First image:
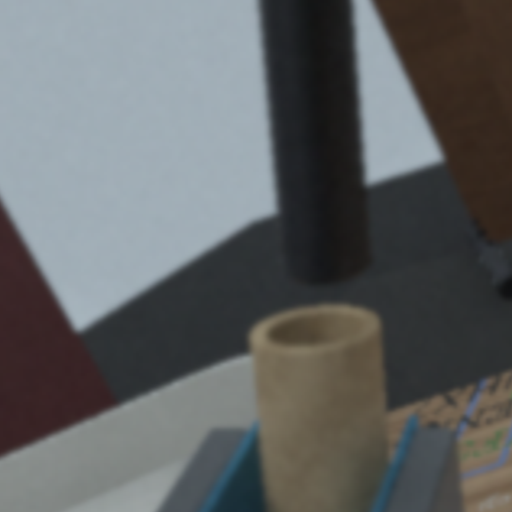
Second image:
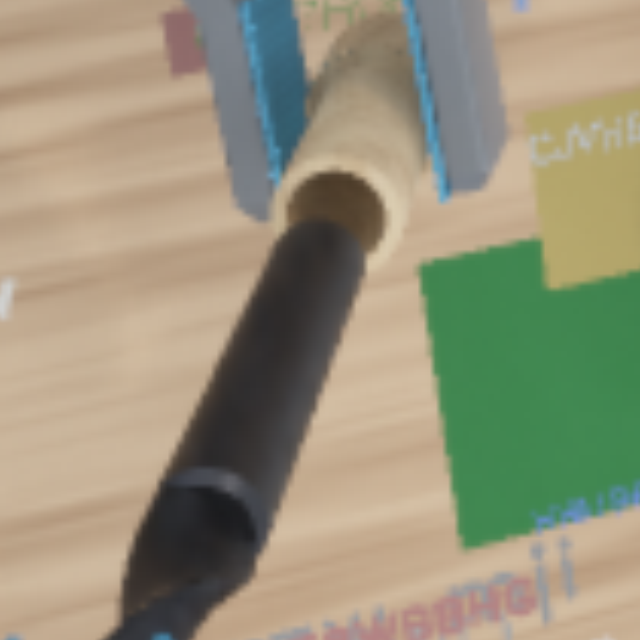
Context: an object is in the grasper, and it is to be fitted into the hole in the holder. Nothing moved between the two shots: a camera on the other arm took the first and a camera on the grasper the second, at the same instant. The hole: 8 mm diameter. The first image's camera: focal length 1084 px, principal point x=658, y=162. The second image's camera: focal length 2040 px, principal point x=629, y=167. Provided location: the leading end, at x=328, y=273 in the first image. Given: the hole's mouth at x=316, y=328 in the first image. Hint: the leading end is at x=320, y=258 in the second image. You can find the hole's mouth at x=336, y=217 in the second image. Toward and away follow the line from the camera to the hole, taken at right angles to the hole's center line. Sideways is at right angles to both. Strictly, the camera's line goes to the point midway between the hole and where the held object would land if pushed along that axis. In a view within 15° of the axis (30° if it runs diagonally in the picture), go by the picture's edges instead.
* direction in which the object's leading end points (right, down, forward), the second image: [0.03, -0.36, 0.93]
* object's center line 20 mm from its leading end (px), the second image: x=270, y=377
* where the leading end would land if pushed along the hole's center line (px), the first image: x=332, y=321
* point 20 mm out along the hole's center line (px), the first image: x=296, y=92
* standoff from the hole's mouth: 4.3 mm
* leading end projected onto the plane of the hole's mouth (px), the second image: x=329, y=236
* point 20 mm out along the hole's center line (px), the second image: x=290, y=328
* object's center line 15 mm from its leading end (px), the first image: x=314, y=97
